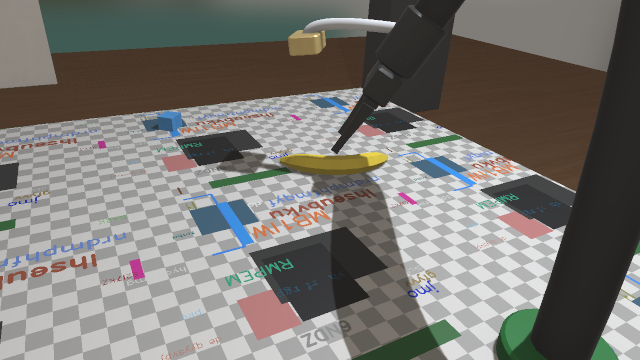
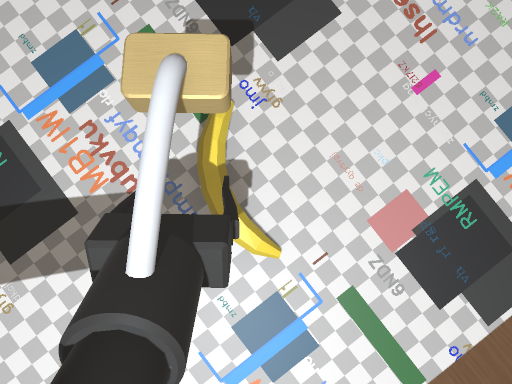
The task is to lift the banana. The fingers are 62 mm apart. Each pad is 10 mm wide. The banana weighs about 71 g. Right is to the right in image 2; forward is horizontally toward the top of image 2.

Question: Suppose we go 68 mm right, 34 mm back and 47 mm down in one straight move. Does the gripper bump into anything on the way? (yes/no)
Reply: yes
